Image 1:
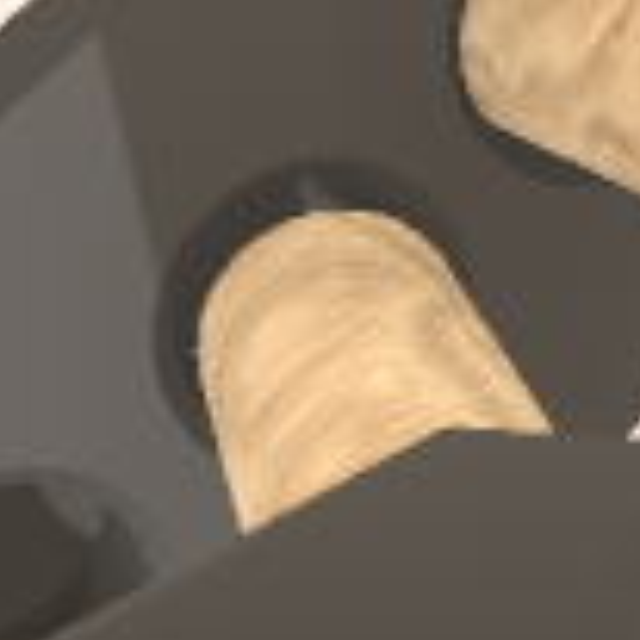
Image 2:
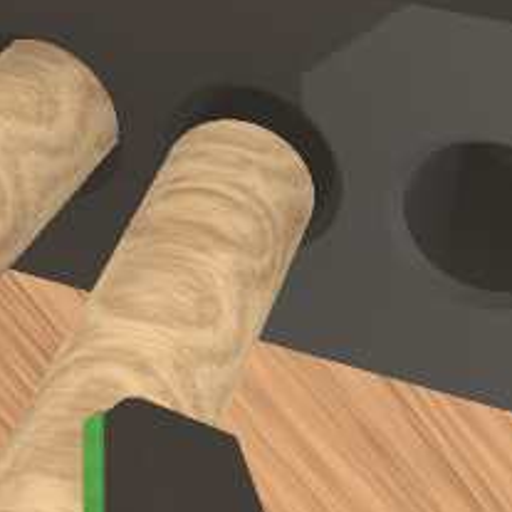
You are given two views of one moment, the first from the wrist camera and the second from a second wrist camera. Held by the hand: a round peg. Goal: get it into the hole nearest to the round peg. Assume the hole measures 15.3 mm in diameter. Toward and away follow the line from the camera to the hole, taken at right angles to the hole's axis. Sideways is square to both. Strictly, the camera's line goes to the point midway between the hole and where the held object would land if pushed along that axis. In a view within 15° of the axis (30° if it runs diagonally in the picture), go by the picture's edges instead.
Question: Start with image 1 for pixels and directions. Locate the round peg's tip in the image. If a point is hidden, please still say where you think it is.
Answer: (329, 328)

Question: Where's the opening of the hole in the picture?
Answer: (319, 318)

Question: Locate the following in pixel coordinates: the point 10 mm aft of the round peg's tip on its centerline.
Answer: (362, 404)

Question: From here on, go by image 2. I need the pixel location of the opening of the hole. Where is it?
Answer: (250, 169)

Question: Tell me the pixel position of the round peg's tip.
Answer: (241, 183)

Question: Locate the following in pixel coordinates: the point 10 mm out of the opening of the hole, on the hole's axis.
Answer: (204, 231)

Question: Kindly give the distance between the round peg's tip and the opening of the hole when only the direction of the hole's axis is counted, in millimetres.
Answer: 2.2

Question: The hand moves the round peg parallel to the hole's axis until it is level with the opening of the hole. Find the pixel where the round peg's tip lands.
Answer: (250, 170)

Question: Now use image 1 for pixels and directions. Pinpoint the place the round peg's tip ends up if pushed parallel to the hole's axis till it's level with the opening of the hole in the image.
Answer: (318, 318)

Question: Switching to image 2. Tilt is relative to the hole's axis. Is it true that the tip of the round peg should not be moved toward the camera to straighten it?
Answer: No

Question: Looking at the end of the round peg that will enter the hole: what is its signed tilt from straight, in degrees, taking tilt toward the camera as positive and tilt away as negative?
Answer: -5°

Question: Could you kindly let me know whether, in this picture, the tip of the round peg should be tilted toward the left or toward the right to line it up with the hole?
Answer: The tip should be tilted toward the right.

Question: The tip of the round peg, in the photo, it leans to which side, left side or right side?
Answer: left
